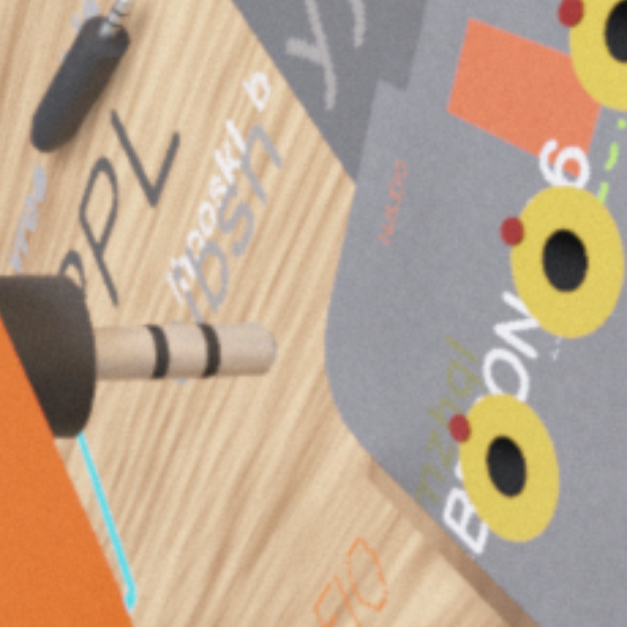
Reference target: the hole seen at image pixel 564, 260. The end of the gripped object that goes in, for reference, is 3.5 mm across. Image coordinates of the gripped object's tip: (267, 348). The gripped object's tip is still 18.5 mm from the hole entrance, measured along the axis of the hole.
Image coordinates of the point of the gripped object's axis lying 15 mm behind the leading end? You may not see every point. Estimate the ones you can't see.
(50, 355)
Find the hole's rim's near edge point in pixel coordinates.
(589, 259)
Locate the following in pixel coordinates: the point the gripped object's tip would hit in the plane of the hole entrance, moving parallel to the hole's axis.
(517, 348)
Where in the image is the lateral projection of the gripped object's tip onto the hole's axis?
(303, 257)
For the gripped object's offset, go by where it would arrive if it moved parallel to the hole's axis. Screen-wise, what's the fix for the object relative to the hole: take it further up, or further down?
Take it further up on the screen.
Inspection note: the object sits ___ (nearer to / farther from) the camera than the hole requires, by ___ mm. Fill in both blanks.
Farther from, 4.9 mm
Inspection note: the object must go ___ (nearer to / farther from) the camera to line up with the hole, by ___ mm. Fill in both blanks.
Nearer to, 4.9 mm
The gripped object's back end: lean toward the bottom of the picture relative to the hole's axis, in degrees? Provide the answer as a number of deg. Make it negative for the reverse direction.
2
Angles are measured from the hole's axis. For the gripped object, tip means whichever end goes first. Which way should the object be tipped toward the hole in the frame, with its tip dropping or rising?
dropping
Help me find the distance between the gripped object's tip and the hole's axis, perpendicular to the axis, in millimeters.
7.6 mm
